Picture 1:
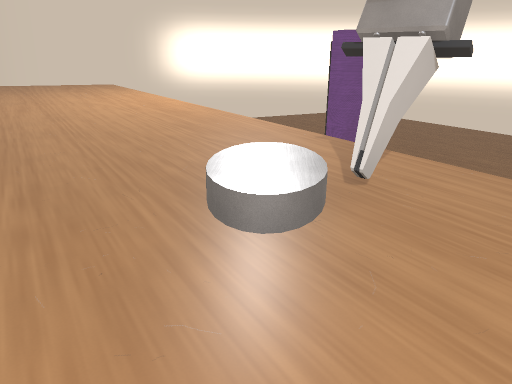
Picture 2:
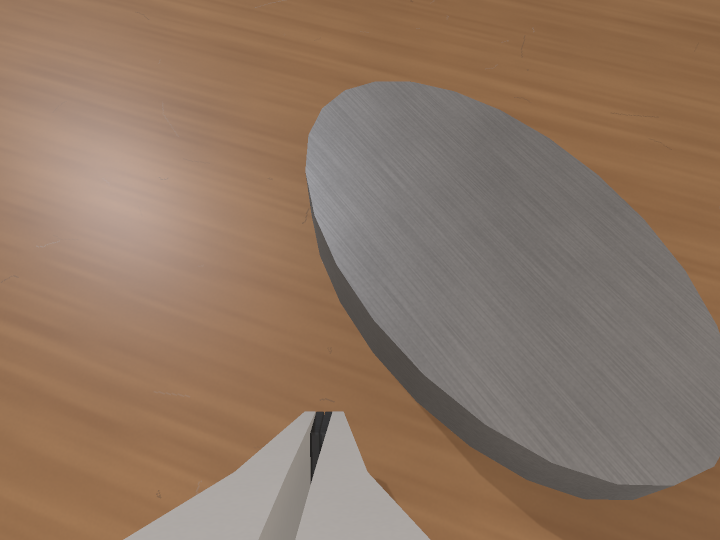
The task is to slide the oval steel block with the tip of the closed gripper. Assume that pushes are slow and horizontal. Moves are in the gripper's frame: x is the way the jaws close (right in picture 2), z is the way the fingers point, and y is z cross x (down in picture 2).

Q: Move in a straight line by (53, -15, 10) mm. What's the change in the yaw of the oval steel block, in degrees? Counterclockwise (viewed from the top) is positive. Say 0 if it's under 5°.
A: 23

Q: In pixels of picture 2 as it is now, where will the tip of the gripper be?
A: (527, 374)

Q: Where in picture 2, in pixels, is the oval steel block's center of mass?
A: (486, 262)

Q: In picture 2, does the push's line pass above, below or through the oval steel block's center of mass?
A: Below it
